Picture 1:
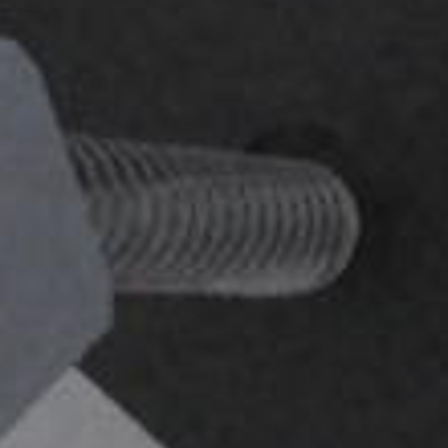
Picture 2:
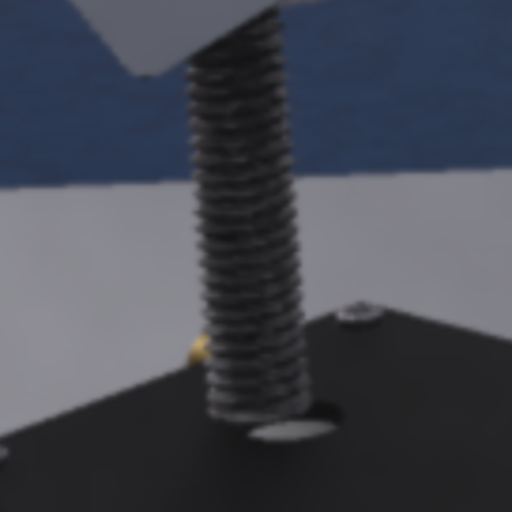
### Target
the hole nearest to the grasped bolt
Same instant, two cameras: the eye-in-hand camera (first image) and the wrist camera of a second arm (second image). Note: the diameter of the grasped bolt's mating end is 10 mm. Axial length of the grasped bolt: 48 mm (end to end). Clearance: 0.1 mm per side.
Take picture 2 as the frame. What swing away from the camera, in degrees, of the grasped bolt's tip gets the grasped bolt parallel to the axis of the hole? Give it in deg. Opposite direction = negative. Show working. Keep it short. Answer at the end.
If it were straight, the grasped bolt would be seen about 70° from end-on
It's seen about 75° from end-on
Its tail end leans 75 - 70 = 5° away from the camera, so its tip points toward the camera
Final answer: 5
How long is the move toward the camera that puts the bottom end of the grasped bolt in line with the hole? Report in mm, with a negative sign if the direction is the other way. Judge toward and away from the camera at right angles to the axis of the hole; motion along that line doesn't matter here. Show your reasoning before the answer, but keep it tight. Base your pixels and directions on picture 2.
Picture 2: tip at x=260, y=410, hole at x=292, y=418
Picture 1: tip at x=298, y=228, hole at x=295, y=191
Let g be the gap along the axis, d the offset away from picture 2's camera, and s the offset to the right in picture 2
s ≈ -2.9 mm
In picture 2 it looks 1.0 mm out along the axis: 0.94 g + 0.34 d = 1.0
In picture 1 it looks -0.6 mm out along the axis: 0.52 g + 0.82 d + 0.22 s = -0.6
Solving: g = 1.4 mm, d = -0.8 mm
Final answer: -0.8
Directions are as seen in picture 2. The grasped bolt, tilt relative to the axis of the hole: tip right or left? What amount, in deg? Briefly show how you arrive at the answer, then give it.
Tip at x=260, y=410
30 mm back along its center line: x=237, y=94
If it were straight, that would be at x=236, y=100
The difference has a component of 1.0 px right
At about 10.86 px/mm, that's 1.0 / 10.86 = 0.1 mm
Its tail end leans asin(0.1 / 30) = 0° that way
Final answer: 0 degrees
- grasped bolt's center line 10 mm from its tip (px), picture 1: x=198, y=220
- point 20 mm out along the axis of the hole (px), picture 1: x=101, y=166
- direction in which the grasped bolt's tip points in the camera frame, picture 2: [0.07, 0.99, 0.10]
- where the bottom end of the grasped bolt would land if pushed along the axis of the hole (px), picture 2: x=261, y=424
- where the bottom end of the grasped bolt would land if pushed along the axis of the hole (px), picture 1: x=310, y=229
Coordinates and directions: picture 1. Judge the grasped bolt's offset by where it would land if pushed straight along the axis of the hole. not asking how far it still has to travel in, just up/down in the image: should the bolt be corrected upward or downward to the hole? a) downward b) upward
b
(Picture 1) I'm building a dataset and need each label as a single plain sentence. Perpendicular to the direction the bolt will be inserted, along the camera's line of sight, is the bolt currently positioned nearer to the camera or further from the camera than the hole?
It is positioned nearer to the camera.
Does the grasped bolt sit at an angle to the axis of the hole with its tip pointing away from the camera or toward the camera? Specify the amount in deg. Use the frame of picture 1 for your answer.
4 degrees toward
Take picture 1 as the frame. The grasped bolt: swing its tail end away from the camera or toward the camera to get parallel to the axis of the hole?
toward
